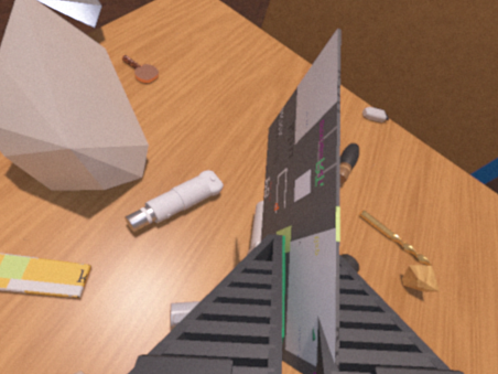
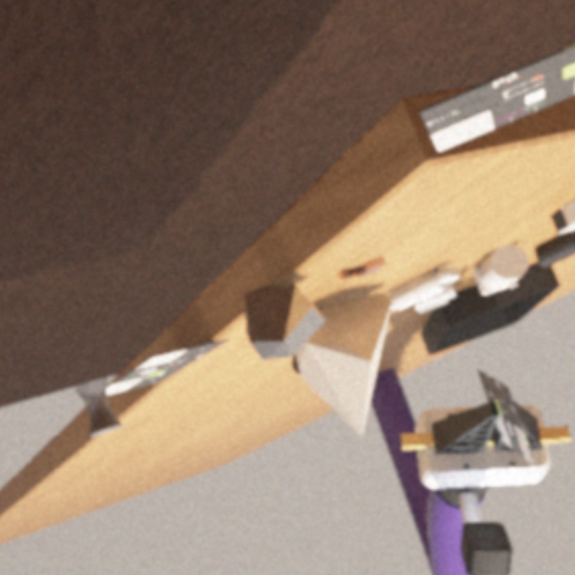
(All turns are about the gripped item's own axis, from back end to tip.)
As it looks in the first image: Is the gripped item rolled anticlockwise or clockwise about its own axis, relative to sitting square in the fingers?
clockwise

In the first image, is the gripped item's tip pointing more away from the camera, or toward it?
away
